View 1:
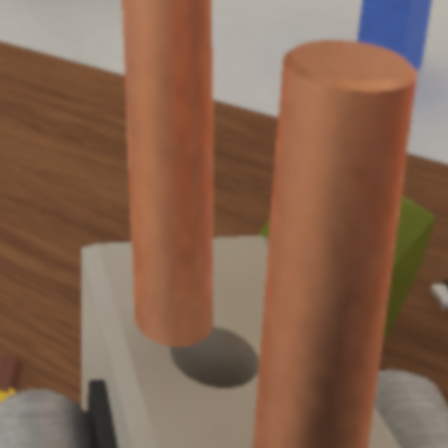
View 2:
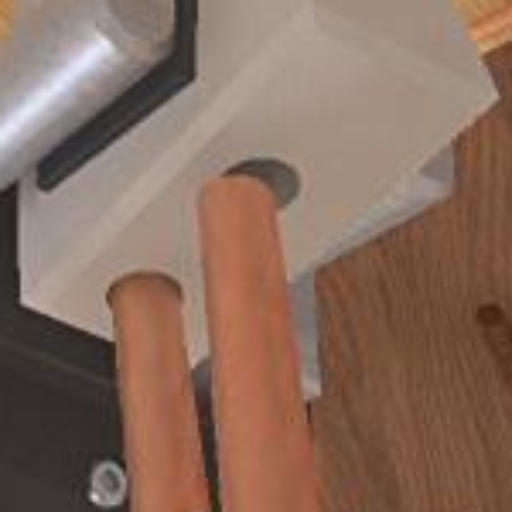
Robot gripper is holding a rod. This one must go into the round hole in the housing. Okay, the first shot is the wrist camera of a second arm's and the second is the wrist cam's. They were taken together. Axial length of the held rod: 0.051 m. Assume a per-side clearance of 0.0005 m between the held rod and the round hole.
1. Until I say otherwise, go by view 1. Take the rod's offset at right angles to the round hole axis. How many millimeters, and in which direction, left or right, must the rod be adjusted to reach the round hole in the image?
3.5 mm, right
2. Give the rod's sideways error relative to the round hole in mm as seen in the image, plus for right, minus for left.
-3.5 mm
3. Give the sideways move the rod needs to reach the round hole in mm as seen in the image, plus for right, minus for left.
+3.5 mm
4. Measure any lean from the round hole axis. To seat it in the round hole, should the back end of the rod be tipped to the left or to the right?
right
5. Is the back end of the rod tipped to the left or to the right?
left
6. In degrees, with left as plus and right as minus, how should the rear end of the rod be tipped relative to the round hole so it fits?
-3°
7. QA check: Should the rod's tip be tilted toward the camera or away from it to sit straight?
The tip should be tilted 3° toward the camera.
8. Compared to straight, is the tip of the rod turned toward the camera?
No
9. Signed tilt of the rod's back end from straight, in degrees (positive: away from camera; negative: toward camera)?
-3°
